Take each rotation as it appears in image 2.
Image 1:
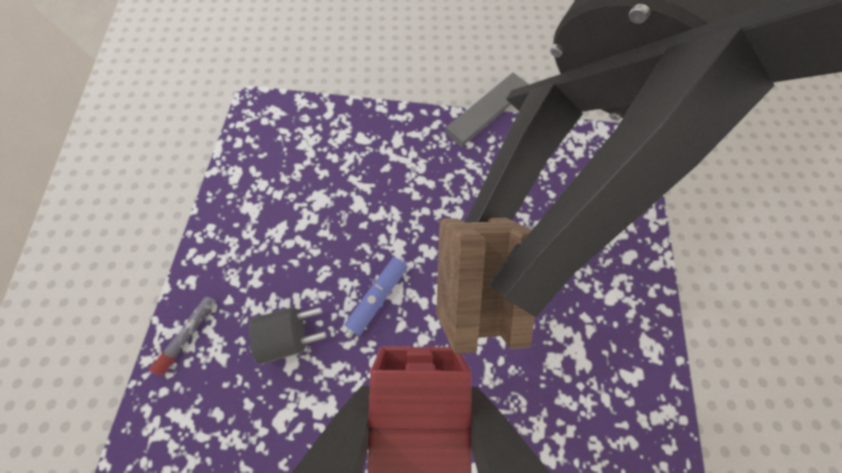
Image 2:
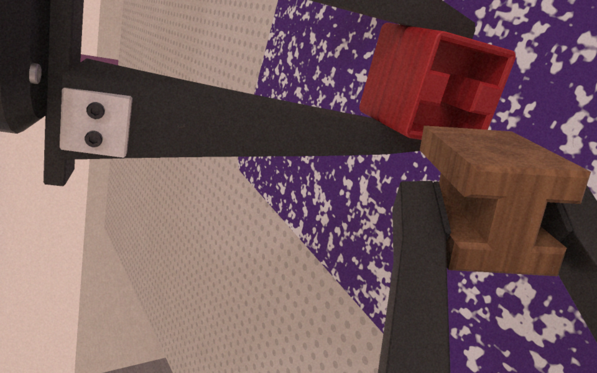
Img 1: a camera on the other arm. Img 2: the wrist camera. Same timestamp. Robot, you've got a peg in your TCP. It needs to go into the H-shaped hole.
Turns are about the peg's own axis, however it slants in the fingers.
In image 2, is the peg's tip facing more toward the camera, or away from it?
away
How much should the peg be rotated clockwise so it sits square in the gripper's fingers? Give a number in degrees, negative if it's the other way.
-5
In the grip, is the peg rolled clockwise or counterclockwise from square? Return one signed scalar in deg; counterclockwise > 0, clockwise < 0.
-5
